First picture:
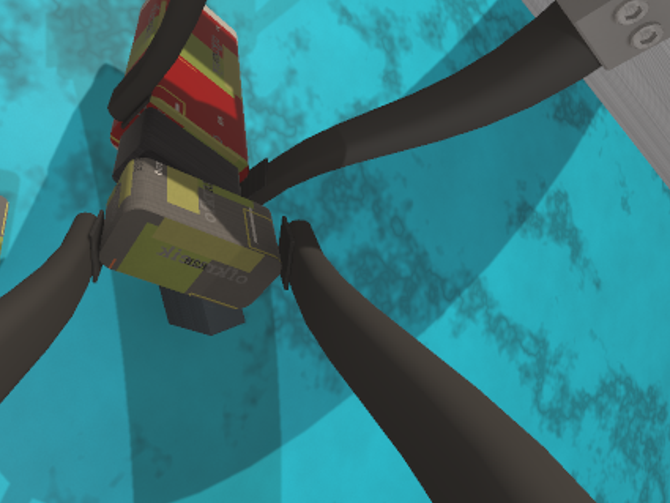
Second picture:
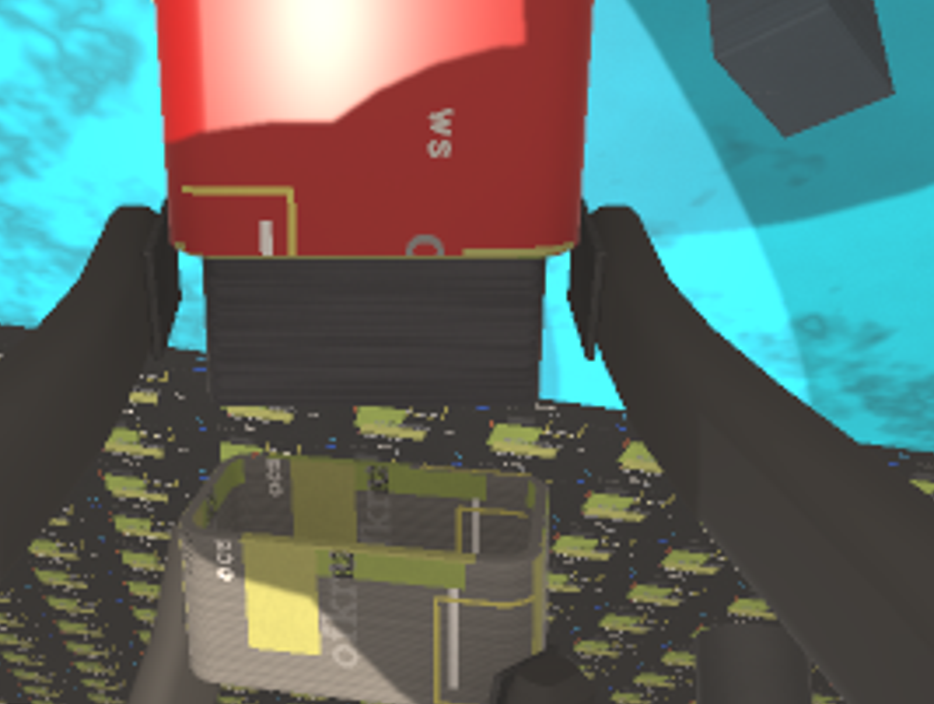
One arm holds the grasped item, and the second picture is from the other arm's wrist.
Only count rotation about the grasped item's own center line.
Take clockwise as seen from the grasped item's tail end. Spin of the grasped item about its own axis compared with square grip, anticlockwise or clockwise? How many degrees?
Clockwise, 27 deg
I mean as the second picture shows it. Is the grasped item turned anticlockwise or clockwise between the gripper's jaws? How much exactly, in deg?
Anticlockwise, 27 deg
